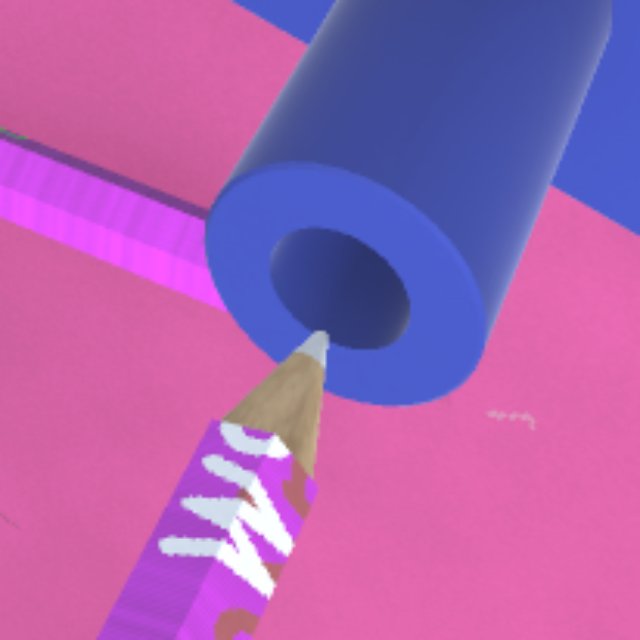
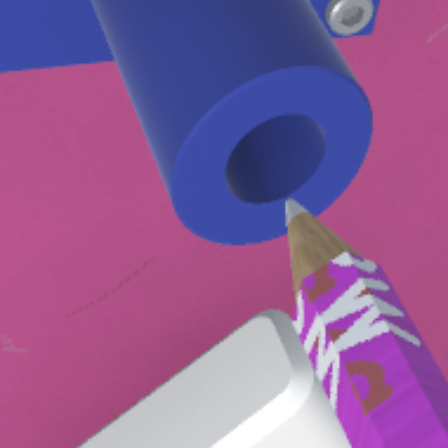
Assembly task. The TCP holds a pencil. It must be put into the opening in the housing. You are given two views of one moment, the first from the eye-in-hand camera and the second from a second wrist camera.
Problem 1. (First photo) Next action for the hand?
Tilt the pencil's rear end 2° towards the camera, pivoting on its leading end. Shift the pencil 0.9 mm away from the camera. Then slide it straight in.

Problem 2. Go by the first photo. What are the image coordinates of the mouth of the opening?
[338, 289]

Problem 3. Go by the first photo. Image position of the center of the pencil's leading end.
[321, 335]

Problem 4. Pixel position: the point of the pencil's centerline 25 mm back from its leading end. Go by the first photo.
[190, 604]

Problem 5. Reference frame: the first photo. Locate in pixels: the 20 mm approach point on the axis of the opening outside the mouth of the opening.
[244, 477]

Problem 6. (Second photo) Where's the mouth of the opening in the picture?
[276, 158]

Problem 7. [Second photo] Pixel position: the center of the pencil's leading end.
[289, 202]

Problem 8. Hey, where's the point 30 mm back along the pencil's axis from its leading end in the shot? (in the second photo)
[404, 423]

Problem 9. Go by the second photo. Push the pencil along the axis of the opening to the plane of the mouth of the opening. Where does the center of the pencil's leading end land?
[271, 166]

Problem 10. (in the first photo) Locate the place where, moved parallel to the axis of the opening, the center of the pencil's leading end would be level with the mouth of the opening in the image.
[347, 284]
